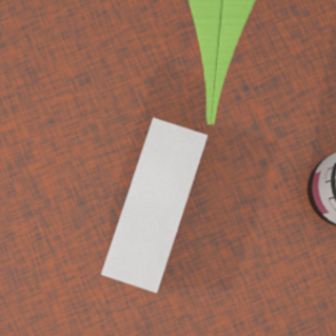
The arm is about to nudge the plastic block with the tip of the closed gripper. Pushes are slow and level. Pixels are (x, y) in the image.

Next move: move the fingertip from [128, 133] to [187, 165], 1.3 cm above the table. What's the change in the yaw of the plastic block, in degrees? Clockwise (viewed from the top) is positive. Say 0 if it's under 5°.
27
